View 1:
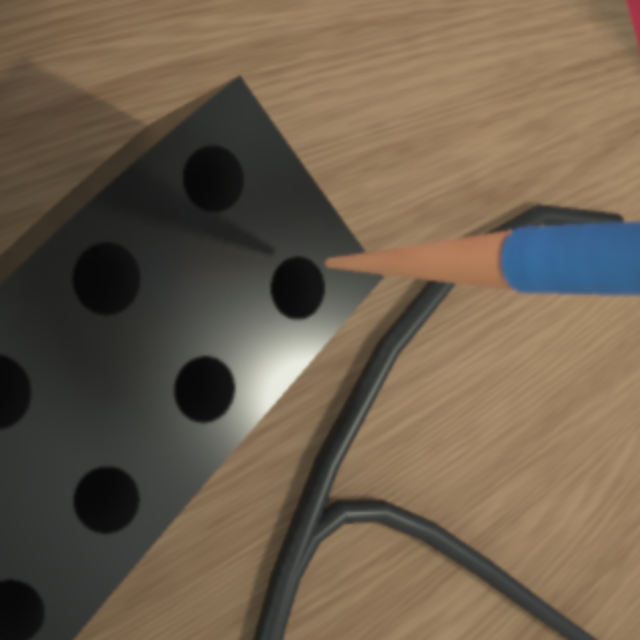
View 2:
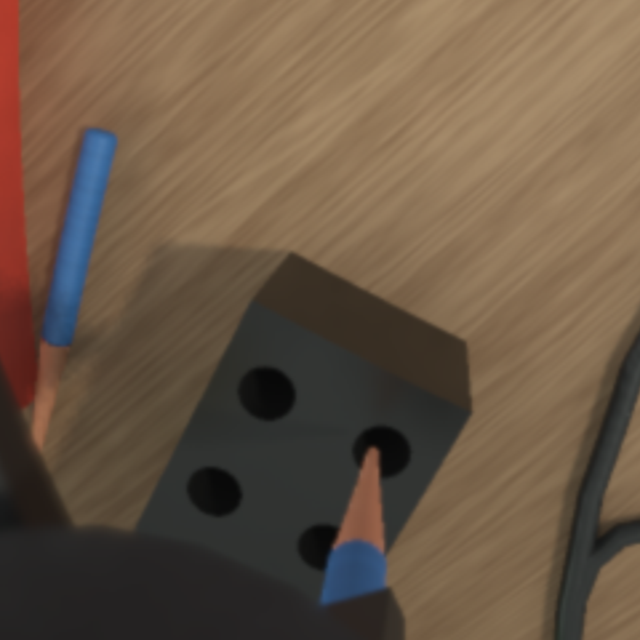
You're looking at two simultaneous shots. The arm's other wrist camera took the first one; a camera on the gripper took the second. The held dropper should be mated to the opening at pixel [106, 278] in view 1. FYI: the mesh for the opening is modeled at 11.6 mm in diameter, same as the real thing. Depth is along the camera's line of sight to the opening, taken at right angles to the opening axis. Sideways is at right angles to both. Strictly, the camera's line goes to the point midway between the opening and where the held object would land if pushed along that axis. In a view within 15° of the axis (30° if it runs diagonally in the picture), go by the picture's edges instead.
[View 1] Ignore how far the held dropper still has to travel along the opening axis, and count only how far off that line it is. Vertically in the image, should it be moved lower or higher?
Lower
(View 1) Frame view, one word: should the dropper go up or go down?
down
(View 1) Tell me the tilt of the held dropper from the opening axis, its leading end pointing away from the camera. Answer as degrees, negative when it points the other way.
-1
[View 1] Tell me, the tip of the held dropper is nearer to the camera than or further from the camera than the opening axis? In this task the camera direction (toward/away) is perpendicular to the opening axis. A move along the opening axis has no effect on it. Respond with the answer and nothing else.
Further
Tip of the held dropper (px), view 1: (329, 263)
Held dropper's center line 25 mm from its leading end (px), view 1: (426, 261)
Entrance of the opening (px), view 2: (214, 491)
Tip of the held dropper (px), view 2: (372, 451)
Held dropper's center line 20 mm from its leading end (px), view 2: (366, 496)
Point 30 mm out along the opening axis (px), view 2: (177, 560)
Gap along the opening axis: 9.7 mm
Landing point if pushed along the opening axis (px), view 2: (376, 432)
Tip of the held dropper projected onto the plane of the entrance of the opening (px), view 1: (300, 264)
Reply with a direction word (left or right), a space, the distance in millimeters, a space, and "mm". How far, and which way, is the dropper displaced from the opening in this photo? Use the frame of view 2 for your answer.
right 25.8 mm
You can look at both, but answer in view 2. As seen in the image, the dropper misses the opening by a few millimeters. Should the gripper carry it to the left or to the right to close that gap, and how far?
To the left, 25.8 mm
